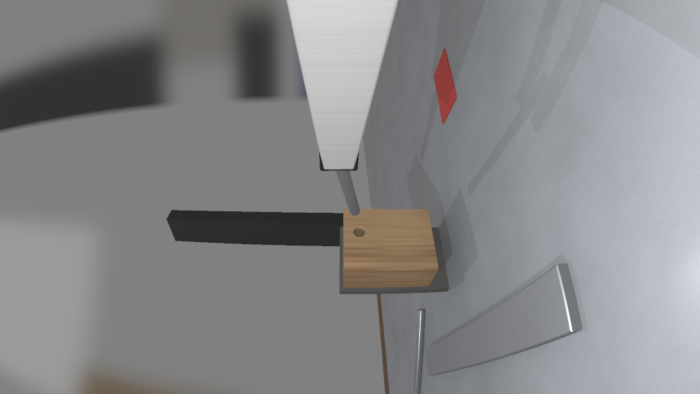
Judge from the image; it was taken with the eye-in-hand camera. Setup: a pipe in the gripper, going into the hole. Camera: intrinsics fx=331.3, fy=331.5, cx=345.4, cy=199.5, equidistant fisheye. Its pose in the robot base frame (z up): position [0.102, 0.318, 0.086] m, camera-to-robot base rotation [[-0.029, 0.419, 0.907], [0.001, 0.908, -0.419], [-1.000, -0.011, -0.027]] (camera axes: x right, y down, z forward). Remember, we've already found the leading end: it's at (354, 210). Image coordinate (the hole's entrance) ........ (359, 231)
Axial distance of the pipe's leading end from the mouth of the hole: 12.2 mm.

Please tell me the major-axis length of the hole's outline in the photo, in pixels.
11 px
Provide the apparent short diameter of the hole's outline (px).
9 px
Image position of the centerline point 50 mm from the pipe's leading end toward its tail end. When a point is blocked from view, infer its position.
(344, 175)
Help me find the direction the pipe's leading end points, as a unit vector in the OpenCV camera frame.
[0.14, 0.42, 0.89]
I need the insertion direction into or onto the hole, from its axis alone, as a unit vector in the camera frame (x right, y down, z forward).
[-0.03, 0.62, 0.79]
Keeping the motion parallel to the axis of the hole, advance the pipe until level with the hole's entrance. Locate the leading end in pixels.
(354, 220)
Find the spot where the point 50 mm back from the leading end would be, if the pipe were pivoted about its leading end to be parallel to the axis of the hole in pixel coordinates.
(359, 159)
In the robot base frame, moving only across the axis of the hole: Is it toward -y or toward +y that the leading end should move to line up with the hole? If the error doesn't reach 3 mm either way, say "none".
+y
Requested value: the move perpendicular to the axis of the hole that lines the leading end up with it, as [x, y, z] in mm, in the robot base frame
[-2.2, 9.0, -3.5]
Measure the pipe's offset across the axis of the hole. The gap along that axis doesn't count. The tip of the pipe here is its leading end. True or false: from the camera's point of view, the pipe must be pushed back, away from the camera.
False
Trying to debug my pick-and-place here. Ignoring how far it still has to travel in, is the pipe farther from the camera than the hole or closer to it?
Farther
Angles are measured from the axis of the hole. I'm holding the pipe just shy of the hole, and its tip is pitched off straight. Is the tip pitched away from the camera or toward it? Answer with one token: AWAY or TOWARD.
AWAY
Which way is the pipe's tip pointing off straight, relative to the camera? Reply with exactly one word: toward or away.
away
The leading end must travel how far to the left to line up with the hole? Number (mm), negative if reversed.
-4.4
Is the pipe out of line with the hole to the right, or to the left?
left
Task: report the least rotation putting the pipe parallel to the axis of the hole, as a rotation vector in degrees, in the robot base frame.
[2, -10, 13]
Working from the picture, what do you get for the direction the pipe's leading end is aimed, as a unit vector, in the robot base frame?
[0.98, 0.01, -0.17]
